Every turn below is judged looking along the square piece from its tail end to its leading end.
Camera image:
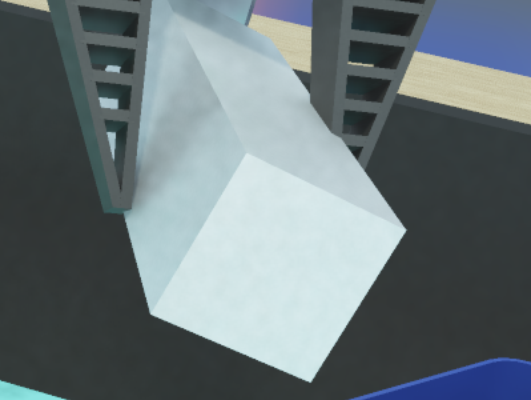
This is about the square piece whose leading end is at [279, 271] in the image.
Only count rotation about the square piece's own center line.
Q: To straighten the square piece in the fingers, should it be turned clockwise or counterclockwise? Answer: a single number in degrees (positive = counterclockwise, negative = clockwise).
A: -20.0
